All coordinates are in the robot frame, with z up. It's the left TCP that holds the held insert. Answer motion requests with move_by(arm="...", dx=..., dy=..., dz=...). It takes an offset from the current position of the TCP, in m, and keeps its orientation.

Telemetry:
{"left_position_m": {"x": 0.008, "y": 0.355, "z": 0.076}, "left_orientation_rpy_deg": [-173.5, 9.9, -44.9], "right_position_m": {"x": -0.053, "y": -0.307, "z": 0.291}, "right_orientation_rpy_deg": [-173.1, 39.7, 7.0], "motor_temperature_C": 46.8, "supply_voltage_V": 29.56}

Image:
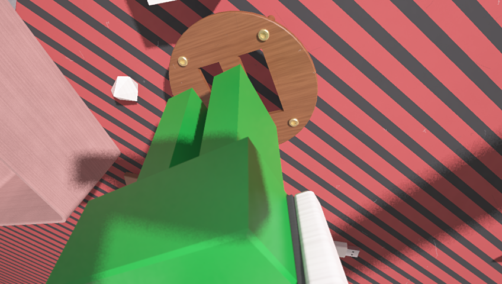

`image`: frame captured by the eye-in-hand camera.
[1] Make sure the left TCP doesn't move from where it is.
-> move_by(arm="left", dx=0.000, dy=0.000, dz=0.000)

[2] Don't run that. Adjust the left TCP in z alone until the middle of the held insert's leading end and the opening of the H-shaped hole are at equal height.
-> move_by(arm="left", dx=0.000, dy=0.000, dz=-0.030)
